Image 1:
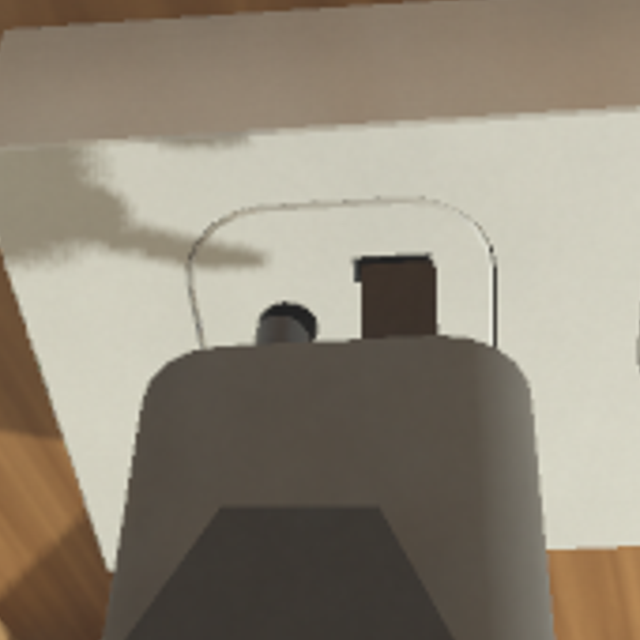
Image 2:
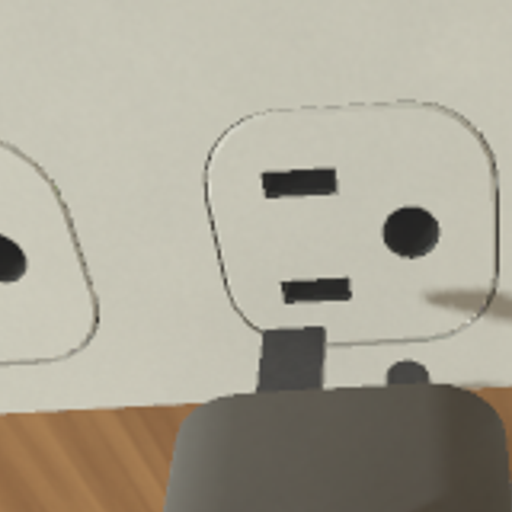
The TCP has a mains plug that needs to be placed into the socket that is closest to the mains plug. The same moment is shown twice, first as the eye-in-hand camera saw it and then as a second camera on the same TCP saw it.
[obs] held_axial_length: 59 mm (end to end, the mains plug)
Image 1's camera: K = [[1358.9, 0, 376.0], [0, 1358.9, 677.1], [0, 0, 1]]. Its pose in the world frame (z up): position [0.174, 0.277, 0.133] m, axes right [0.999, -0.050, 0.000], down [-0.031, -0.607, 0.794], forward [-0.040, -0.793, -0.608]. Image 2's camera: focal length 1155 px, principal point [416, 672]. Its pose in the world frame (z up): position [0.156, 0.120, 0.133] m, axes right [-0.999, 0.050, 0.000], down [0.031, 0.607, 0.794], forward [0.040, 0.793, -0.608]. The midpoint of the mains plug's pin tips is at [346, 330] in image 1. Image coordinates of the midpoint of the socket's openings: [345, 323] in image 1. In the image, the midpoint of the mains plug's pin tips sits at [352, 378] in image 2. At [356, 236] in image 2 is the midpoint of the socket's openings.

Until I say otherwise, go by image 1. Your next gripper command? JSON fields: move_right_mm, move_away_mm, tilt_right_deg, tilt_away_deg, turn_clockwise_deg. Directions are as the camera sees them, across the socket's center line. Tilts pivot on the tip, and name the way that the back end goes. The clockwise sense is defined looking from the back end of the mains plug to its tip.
{"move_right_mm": -0.1, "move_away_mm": 9.0, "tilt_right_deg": 0, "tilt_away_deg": 0, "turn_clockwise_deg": 0}
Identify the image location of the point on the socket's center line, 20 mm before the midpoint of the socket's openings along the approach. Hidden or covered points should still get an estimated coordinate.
[342, 461]
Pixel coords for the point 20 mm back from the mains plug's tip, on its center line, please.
[341, 487]
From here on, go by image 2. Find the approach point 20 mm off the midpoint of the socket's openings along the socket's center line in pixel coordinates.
[349, 353]
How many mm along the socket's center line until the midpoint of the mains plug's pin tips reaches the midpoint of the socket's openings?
12.4 mm
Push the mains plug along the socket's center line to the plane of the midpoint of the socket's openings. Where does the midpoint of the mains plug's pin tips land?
[356, 308]
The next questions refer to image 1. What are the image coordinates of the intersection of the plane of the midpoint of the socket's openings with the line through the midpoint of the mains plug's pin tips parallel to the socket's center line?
[348, 247]
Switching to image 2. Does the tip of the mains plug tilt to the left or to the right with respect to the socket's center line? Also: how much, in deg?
0°
